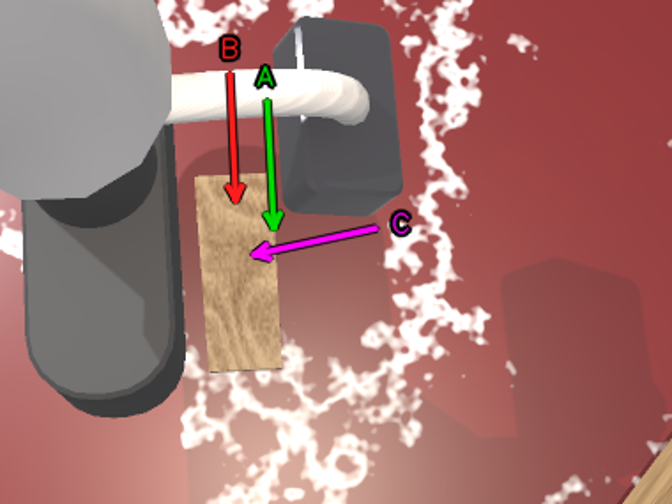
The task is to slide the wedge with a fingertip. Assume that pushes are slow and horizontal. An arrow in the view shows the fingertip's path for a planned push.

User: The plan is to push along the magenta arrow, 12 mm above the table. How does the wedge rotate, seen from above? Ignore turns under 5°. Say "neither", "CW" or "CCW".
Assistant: neither
